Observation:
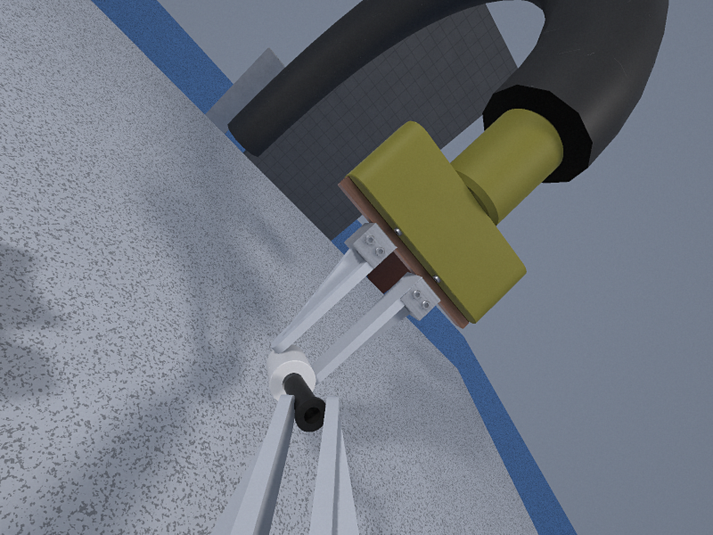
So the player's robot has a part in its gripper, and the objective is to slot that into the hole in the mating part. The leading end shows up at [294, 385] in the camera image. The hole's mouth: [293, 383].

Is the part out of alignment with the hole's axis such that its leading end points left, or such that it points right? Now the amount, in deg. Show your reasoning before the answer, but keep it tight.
Leading end at [294, 385]
30 mm back along its center line: [312, 415]
If it were straight, that would be at [304, 415]
The difference has a component of 7.4 px right
At about 2.72 px/mm, that's 7.4 / 2.72 = 2.7 mm
Its rear end leans asin(2.7 / 30) = 5° that way, so its leading end points left
Answer: Left, 5°
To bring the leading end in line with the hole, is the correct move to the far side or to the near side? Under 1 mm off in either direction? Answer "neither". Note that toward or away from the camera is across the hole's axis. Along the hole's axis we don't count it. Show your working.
Leading end at [294, 385], hole at [293, 383]
Gap along the axis ≈ 7.8 mm
Pushed straight in, it lands at [292, 379]
Its miss has a component of 3.6 px to the near side
Scale that way ≈ 1.98 px/mm
Offset = 3.6 / 1.98 = 1.8 mm
Answer: Far side
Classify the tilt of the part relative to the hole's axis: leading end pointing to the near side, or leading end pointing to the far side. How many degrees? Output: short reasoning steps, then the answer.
If it were straight, the part would be seen about 23° from end-on
It's seen about 26° from end-on
Its rear end leans 26 - 23 = 3° to the far side, so its leading end points to the near side
Answer: Near side, 3°
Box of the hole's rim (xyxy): [282, 372, 303, 393]
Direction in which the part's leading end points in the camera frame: [-0.38, -0.07, 0.92]
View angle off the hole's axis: 22°
